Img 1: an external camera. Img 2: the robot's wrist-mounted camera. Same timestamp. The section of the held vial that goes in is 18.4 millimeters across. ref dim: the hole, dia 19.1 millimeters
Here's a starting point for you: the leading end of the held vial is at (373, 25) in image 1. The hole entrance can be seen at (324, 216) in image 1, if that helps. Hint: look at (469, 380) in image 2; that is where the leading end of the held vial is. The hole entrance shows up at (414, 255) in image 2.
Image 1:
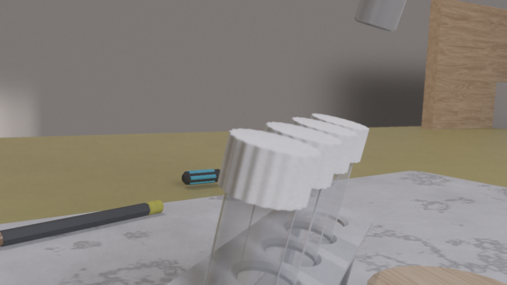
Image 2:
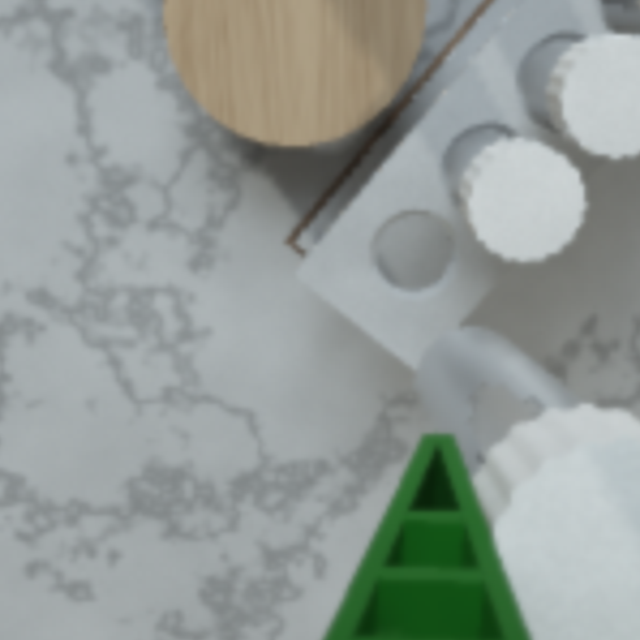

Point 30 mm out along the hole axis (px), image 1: (341, 154)
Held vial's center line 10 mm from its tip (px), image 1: (381, 2)
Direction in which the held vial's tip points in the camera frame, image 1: [-0.27, 0.91, 0.32]
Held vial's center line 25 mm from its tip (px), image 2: (496, 414)
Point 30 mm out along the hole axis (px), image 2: (428, 285)
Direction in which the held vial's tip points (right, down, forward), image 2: [0.00, -0.15, 0.99]
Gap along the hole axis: 87.1 mm
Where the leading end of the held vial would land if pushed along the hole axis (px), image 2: (416, 263)
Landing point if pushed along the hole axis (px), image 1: (321, 214)
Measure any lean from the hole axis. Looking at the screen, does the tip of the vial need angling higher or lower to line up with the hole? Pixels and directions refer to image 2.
Higher
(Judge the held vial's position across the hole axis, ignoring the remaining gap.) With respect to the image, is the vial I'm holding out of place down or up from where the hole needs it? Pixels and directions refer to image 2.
down
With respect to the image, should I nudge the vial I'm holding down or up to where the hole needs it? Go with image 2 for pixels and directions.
up
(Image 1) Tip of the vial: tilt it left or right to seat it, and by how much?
Right by 4.1°
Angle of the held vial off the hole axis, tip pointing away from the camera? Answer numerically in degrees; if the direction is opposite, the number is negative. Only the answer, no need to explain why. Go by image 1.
+7.1
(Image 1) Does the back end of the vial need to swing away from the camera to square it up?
Yes
